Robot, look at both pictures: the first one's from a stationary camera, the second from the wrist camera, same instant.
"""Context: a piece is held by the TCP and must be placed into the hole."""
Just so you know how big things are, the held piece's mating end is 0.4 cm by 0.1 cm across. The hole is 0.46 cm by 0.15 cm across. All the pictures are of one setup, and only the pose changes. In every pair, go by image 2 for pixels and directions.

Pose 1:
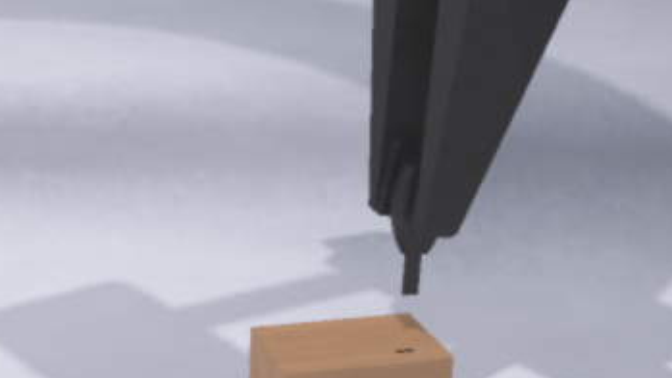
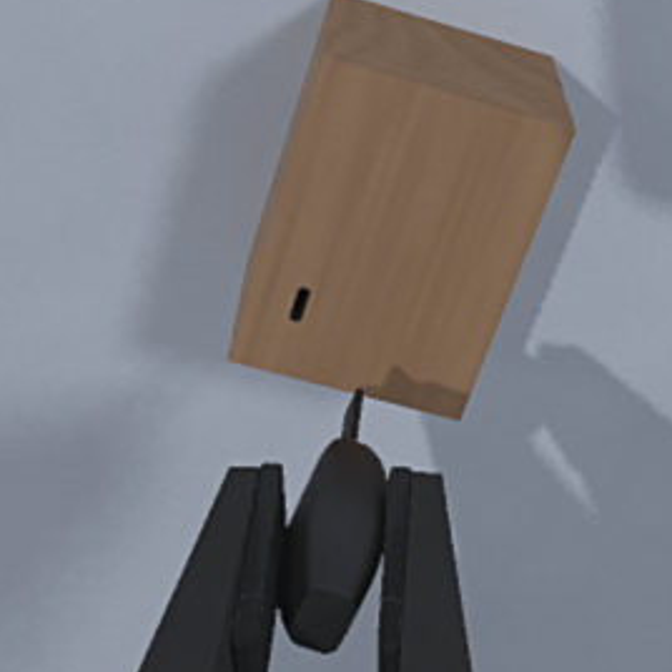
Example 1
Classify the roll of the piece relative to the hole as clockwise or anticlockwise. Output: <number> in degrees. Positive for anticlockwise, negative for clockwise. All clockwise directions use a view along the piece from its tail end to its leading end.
-4.5
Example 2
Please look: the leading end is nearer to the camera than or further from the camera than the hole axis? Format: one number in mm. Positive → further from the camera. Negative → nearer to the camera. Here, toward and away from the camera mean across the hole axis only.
5
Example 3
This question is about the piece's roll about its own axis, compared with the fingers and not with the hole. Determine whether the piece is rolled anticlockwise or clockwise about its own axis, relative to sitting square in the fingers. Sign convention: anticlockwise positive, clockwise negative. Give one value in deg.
-22.0
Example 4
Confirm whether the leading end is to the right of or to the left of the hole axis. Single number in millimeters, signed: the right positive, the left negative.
7
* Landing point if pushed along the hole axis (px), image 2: [356, 348]

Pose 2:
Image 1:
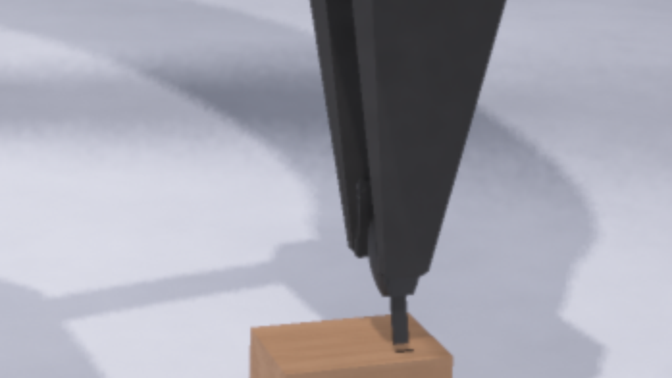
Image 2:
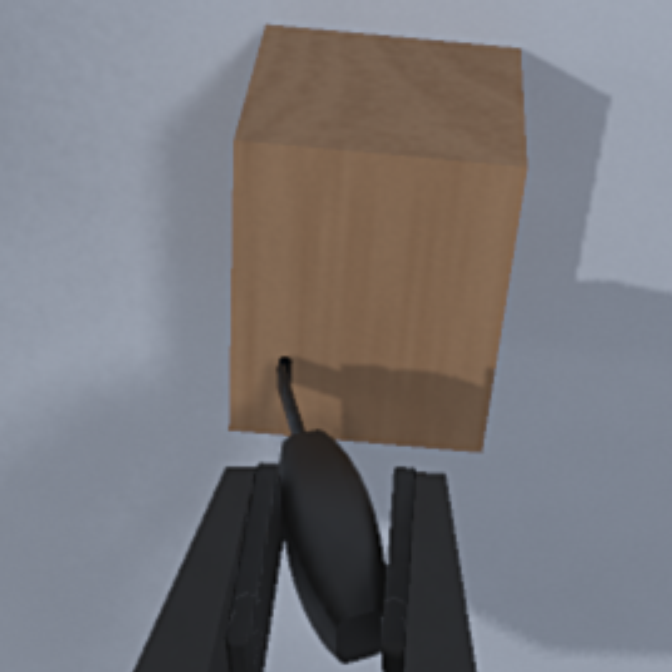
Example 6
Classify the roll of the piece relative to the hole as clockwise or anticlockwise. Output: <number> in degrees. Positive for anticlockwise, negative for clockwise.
4.9
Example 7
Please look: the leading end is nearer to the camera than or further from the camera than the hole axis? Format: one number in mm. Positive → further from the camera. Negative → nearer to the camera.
-1
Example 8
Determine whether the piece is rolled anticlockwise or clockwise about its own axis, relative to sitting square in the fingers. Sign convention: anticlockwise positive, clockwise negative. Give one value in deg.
-0.3
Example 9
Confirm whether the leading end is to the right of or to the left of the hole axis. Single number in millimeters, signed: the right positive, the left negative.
0
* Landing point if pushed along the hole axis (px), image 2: [283, 364]

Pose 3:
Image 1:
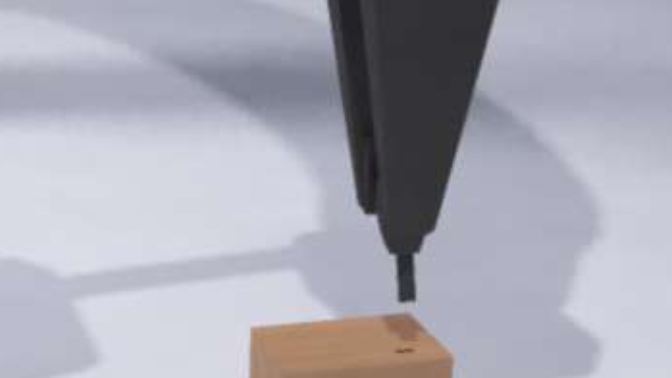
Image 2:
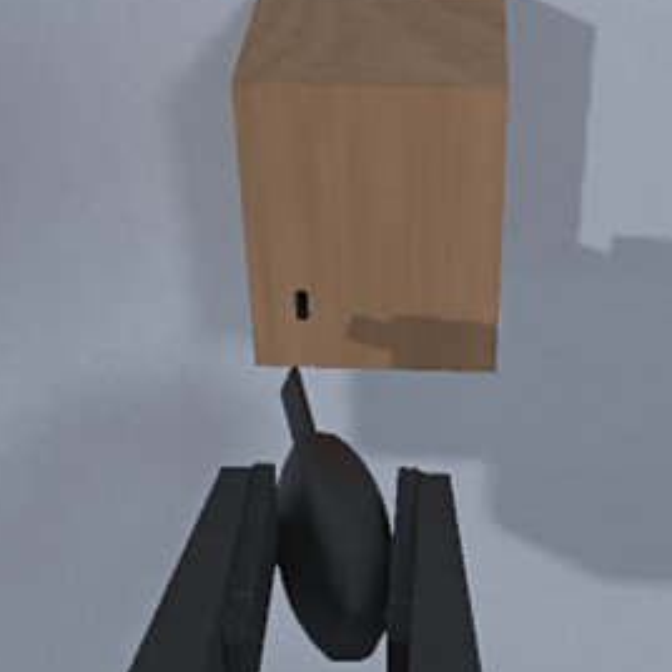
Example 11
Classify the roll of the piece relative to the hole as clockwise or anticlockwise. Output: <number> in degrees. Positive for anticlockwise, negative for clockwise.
-22.8
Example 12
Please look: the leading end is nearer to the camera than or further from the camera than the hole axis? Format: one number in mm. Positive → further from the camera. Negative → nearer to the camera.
0
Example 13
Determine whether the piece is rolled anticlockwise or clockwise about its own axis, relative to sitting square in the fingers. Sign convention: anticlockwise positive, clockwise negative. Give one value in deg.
-22.8
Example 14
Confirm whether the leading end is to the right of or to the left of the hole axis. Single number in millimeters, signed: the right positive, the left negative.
0
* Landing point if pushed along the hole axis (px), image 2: [301, 305]

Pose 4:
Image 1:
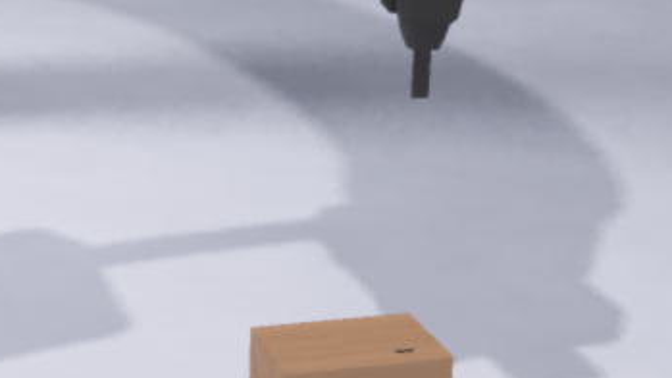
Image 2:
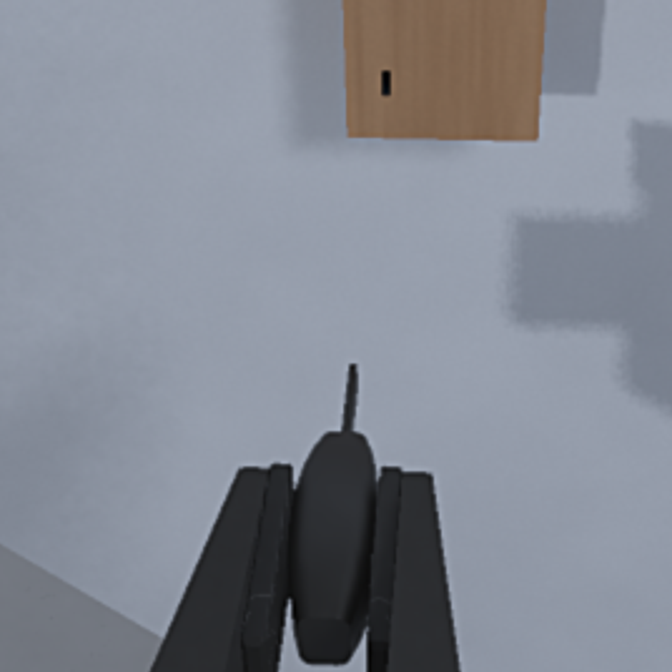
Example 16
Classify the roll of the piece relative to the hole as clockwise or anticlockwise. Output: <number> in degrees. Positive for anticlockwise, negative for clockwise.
0.0
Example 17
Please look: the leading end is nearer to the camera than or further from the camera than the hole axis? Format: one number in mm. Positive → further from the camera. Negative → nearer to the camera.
0
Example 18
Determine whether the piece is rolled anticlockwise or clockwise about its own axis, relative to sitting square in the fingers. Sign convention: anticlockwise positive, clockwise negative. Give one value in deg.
0.0
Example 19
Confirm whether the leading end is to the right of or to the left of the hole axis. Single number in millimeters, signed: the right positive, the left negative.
0
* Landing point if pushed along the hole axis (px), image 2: [386, 83]

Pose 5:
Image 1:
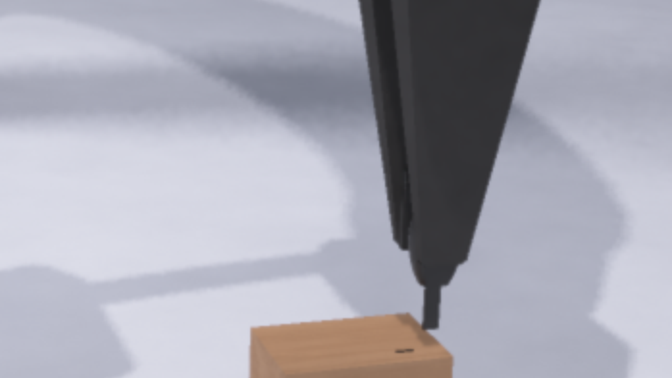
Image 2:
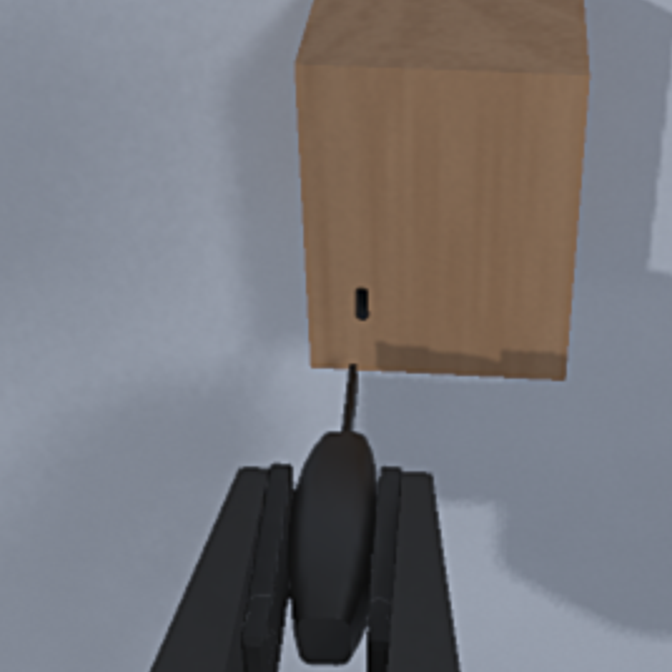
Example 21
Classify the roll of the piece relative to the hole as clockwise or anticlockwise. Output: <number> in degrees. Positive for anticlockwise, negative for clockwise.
0.0
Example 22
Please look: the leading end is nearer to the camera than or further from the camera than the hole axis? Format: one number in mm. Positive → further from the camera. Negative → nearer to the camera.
6
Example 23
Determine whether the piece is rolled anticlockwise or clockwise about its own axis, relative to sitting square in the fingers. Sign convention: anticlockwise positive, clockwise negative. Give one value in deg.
0.0
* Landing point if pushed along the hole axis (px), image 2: [358, 344]

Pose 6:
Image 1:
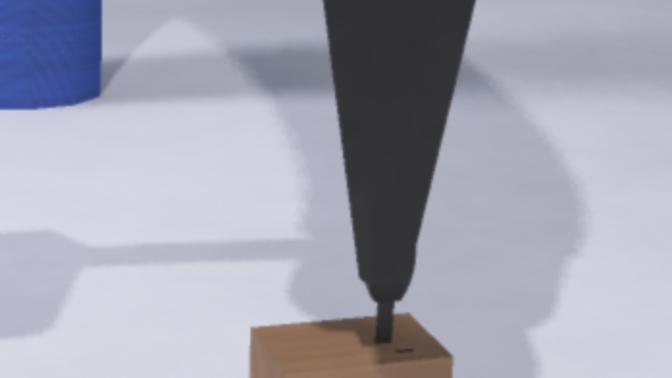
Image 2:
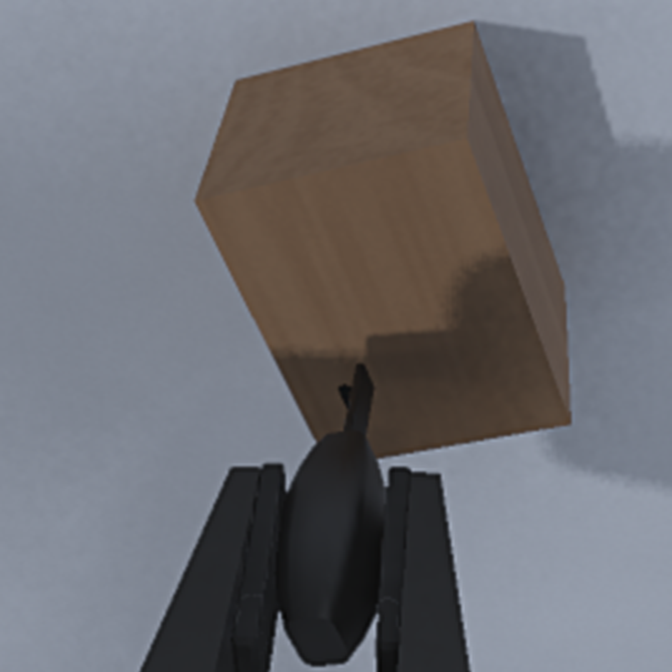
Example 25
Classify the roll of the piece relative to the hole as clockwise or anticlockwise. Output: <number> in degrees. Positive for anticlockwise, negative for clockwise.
-0.1
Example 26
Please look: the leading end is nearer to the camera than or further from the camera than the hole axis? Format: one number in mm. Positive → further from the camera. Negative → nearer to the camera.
-5
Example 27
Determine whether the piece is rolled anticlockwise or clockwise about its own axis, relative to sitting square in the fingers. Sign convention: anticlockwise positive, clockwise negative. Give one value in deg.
18.0
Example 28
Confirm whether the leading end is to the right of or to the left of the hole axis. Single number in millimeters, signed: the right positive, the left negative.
1
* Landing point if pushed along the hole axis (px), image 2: [366, 368]
